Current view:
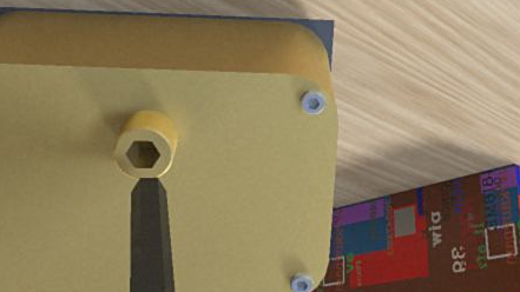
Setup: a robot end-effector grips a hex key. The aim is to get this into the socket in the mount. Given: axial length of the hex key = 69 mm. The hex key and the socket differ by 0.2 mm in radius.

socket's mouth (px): [143, 154]
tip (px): [148, 190]
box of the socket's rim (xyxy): [126, 140, 159, 168]
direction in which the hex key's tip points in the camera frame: [-0.21, -0.22, 0.95]
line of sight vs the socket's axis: 29°
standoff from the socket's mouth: 9.1 mm
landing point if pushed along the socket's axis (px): [155, 166]
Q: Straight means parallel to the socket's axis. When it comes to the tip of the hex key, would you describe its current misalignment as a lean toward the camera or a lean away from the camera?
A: Away
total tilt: 10°
